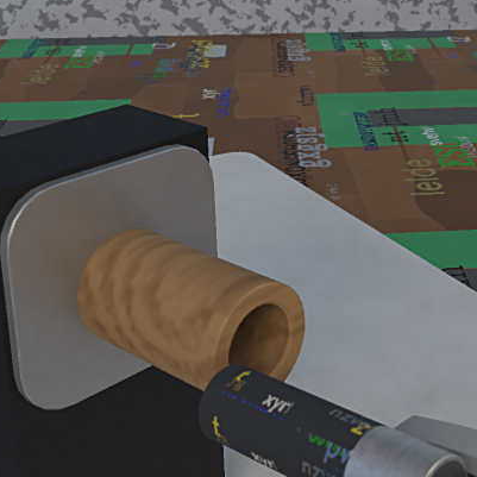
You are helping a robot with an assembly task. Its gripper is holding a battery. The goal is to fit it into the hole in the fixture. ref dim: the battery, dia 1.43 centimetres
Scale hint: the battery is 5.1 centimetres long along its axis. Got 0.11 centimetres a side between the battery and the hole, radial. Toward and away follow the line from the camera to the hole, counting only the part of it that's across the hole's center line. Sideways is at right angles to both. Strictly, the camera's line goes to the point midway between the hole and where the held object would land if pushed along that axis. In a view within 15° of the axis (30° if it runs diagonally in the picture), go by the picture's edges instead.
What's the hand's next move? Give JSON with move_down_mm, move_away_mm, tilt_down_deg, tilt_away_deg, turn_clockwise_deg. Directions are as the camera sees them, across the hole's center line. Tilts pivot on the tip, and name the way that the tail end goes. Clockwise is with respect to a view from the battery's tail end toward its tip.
{"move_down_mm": -12.1, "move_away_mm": 7.7, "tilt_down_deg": 2, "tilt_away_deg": 2, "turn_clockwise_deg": 0}
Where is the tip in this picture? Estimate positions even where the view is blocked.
(226, 401)
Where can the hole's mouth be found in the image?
(261, 345)
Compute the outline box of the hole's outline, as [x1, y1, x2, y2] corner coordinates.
[230, 304, 291, 385]
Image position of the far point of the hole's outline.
(284, 357)
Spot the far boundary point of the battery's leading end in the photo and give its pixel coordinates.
(249, 411)
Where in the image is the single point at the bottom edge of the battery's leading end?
(209, 438)
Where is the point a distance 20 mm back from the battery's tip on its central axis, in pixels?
(304, 437)
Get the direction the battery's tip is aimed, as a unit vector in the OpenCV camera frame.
[-0.78, -0.15, 0.61]
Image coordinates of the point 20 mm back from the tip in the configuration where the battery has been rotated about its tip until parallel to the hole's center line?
(305, 441)
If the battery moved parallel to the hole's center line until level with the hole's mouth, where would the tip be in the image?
(209, 392)
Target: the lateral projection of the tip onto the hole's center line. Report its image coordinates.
(279, 352)
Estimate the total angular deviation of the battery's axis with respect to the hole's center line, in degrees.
3
